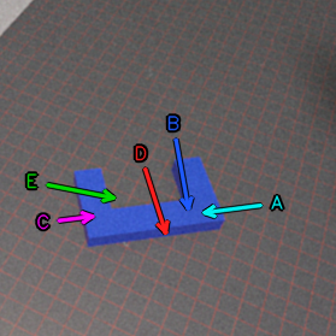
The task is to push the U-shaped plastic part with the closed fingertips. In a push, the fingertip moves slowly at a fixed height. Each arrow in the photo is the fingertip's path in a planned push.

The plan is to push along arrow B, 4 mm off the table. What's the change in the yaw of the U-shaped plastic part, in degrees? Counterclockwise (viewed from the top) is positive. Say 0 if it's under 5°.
-32

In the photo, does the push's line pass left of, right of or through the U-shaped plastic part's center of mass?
Right of it

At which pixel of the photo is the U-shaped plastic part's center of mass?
[148, 207]

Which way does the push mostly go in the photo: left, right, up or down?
down
